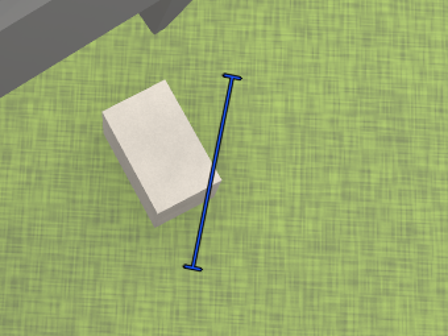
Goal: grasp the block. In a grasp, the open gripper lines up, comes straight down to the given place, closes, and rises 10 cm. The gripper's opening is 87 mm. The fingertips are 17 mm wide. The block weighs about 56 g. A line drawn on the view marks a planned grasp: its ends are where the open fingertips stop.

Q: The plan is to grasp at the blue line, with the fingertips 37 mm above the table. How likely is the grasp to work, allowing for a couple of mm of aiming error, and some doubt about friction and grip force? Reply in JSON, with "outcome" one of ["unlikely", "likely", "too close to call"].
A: {"outcome": "unlikely"}
